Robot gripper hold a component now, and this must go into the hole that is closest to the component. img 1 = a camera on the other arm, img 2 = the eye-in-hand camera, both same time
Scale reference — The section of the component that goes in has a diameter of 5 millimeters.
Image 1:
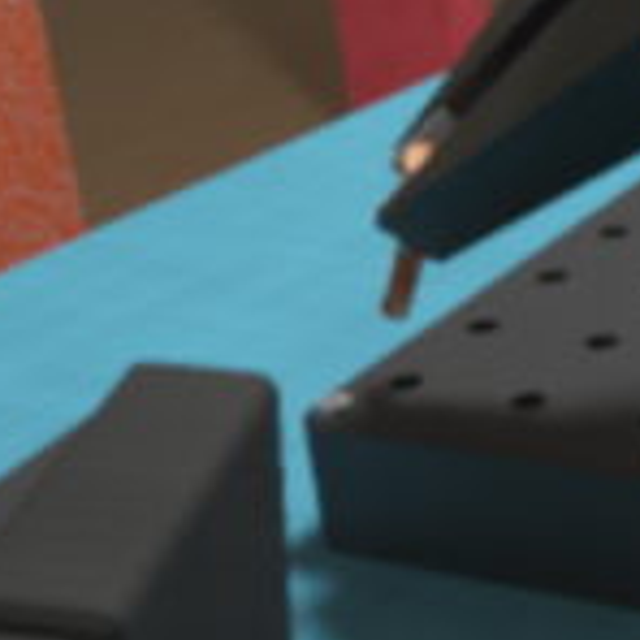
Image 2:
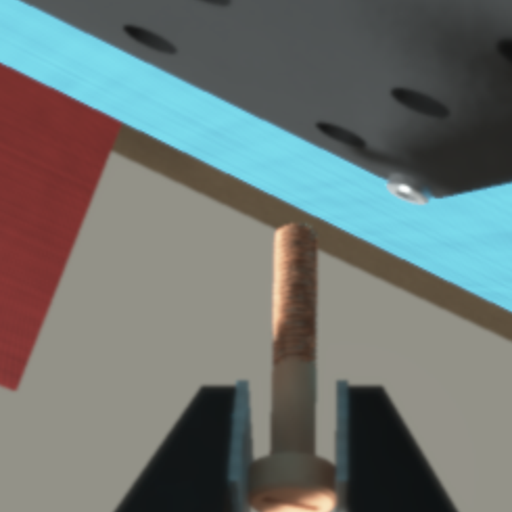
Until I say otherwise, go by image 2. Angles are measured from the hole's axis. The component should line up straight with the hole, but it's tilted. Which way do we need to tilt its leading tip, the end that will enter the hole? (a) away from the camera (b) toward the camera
b
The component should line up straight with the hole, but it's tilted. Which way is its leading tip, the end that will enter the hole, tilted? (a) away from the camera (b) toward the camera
a
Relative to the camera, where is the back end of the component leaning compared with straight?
Toward the camera
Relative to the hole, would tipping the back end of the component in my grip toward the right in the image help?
No
